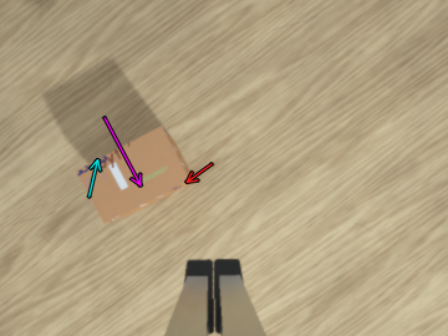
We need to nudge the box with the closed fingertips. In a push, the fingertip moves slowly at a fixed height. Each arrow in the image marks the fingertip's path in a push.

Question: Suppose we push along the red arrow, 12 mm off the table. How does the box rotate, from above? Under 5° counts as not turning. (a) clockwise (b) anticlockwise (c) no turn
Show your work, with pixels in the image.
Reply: The push goes from (211, 164) to (186, 182).
In the image, it goes mostly left.
The center of mass is at (144, 176). Projected to the push's height, it's at (152, 177).
The push's line passes below the center of mass.
Pushing left, below the center of mass, turns it clockwise.
Answer: a
